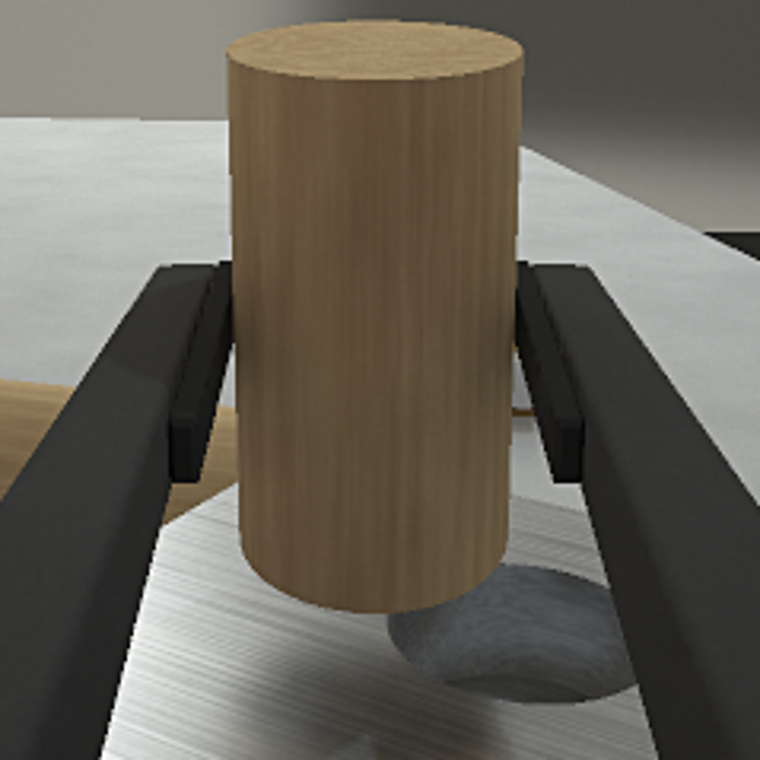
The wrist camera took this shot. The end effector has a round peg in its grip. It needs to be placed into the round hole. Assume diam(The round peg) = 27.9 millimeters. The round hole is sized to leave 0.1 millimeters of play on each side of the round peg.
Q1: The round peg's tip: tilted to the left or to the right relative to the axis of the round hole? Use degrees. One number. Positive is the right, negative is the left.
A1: 1
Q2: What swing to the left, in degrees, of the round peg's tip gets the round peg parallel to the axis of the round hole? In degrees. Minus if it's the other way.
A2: 1
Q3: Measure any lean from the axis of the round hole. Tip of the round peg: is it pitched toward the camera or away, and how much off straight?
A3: Away, 9°
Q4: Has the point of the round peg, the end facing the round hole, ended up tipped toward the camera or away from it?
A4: Away from it
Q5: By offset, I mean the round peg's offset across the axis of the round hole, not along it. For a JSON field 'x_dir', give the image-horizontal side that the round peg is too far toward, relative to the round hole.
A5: left
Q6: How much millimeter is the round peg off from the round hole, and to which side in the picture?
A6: 15.7 mm to the left
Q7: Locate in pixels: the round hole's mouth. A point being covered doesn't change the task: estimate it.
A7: (521, 626)
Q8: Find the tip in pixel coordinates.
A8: (373, 527)
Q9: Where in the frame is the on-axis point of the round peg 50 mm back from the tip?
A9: (374, 57)
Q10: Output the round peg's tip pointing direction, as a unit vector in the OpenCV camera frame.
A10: [0.00, 0.97, 0.23]
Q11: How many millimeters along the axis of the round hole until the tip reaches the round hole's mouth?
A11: 9.7 mm
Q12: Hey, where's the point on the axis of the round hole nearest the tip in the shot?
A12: (525, 536)
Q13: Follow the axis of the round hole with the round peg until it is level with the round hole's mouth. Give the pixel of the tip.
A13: (370, 616)
